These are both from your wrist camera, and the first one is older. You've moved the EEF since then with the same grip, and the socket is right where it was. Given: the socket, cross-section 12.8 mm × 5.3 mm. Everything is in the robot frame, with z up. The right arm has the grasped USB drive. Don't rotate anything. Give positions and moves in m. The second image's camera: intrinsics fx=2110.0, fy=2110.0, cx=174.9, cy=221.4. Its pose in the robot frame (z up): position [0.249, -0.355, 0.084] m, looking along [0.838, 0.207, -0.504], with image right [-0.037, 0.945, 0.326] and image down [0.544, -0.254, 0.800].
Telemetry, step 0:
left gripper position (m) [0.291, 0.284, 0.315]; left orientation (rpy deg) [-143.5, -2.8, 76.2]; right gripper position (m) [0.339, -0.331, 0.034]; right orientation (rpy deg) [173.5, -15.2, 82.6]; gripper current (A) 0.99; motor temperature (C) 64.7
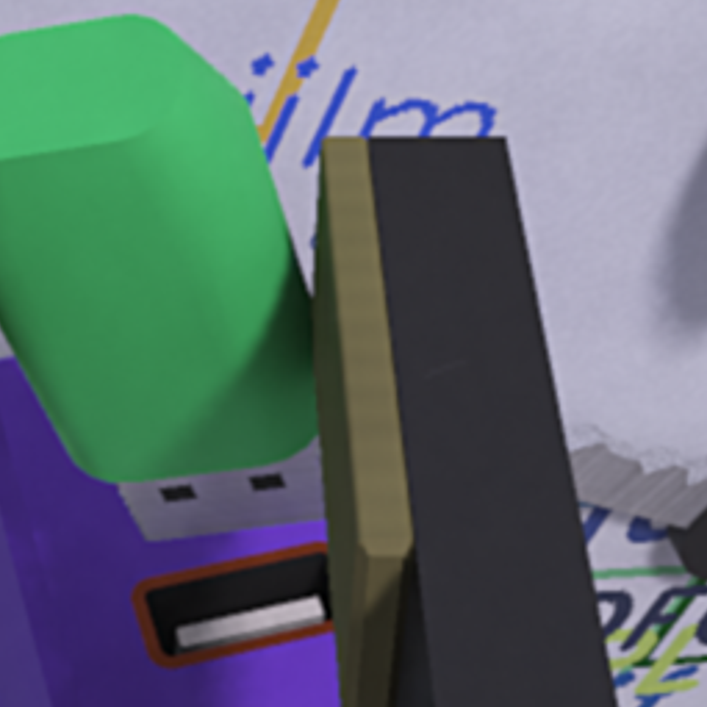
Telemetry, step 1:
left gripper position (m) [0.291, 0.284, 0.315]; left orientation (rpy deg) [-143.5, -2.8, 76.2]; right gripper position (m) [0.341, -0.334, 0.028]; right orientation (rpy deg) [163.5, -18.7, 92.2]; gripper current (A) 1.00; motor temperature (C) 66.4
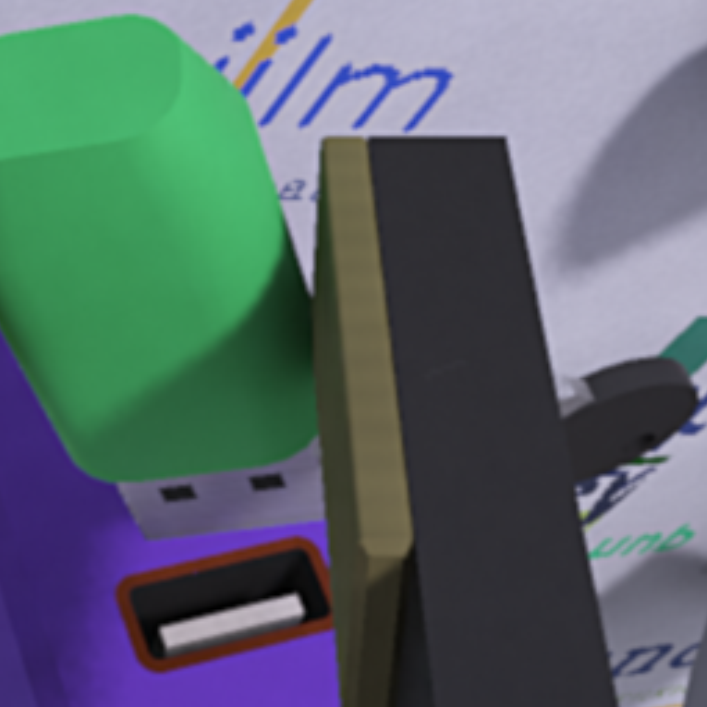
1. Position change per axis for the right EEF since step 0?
[0.002, -0.003, -0.006]

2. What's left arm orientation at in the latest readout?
[-143.5, -2.8, 76.2]

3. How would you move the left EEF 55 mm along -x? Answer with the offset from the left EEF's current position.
[-0.055, 0.000, 0.000]
